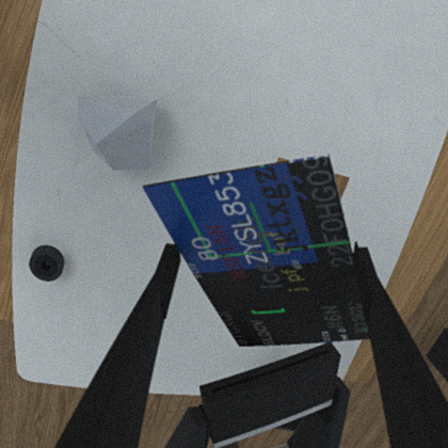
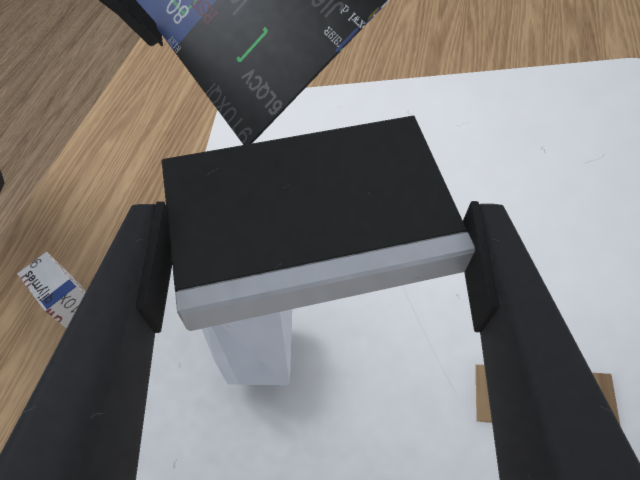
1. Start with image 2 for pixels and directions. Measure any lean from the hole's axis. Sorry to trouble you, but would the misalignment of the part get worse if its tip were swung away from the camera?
Yes

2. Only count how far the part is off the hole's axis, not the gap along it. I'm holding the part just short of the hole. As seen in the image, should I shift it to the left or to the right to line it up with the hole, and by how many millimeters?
To the left, 11.3 mm

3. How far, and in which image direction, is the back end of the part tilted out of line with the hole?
19° to the left

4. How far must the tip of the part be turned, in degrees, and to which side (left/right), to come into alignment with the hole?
19 degrees, left

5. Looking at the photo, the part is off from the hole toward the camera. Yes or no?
Yes
